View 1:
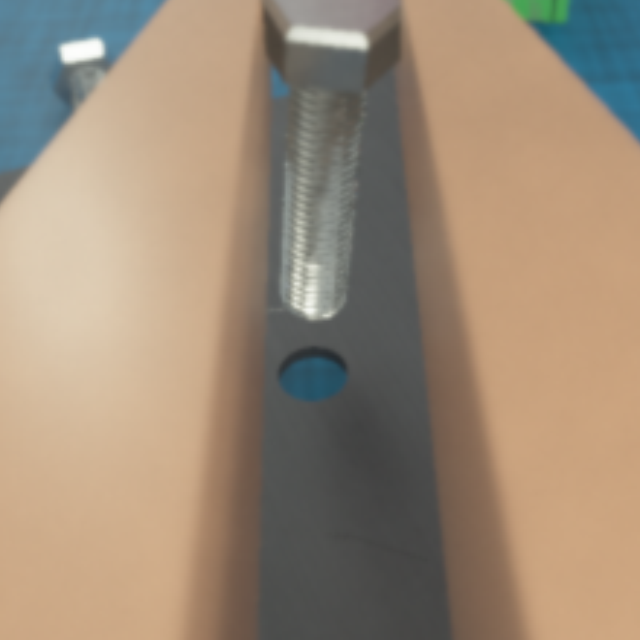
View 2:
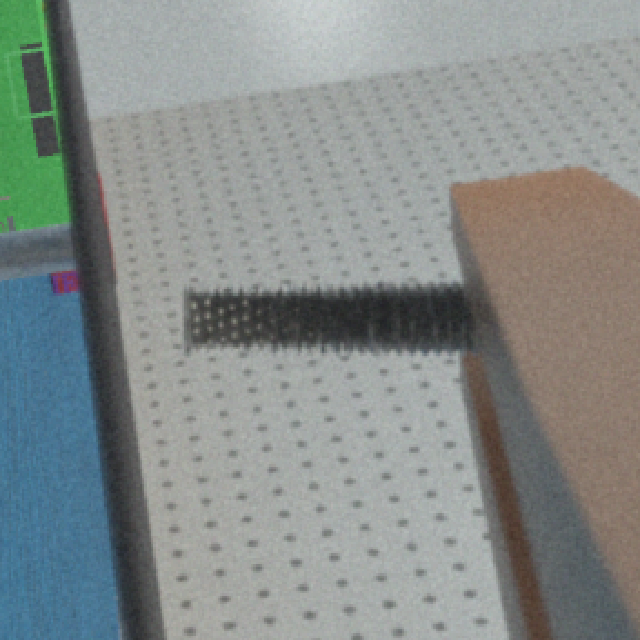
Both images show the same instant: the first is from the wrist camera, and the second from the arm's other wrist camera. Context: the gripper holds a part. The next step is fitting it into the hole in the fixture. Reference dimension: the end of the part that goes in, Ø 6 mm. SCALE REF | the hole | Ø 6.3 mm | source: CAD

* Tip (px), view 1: (313, 294)
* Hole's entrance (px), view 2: (118, 355)
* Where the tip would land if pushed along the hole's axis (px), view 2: (115, 330)
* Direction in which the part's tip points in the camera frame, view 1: [-0.07, 0.76, 0.65]

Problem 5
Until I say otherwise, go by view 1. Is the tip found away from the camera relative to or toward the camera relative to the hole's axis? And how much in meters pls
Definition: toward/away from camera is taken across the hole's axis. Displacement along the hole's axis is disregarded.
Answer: Away, 0.0041 m

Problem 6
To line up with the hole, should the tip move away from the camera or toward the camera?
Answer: Toward
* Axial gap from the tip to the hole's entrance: 0.0056 m

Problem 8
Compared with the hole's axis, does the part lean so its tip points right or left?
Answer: Left
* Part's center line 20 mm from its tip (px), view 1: (325, 128)
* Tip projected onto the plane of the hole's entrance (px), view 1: (316, 338)
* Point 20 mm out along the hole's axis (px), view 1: (302, 197)

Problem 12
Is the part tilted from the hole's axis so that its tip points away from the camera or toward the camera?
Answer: Away

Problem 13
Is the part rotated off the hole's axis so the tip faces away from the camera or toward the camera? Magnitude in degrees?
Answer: Away, 7°
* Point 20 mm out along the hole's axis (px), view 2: (379, 317)
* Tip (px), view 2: (185, 320)
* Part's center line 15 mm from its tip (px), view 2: (379, 318)
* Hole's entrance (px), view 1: (313, 373)

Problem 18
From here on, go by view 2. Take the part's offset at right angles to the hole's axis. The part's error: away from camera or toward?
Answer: Away from the camera.

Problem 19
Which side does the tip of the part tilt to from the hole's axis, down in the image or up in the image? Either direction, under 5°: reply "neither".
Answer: Up

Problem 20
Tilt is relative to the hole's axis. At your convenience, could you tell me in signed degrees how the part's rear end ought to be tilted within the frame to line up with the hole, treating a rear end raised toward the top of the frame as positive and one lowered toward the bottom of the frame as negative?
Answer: +8°
